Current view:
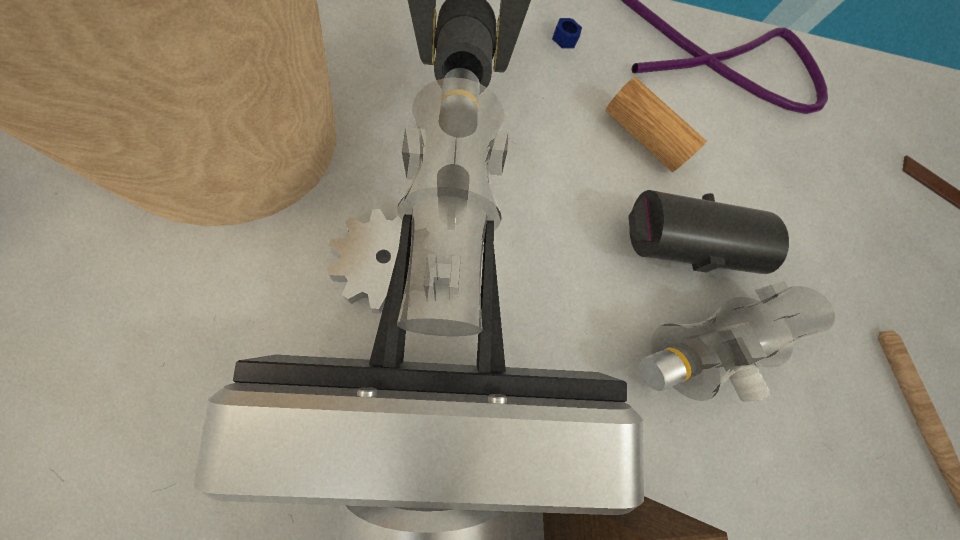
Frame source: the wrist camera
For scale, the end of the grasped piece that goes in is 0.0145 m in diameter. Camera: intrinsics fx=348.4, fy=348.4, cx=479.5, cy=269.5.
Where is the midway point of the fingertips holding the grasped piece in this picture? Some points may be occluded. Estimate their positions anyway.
[449, 218]
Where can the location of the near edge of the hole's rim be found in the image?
[464, 52]
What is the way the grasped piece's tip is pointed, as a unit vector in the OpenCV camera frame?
[0.05, -0.93, 0.36]
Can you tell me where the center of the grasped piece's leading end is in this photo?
[461, 83]
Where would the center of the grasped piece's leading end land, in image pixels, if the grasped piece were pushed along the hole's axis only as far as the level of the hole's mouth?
[462, 72]
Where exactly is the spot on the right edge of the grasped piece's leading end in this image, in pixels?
[478, 86]
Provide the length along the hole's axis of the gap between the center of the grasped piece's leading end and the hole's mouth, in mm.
7 mm
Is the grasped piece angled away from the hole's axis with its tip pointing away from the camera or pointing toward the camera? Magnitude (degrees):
Toward, 7°
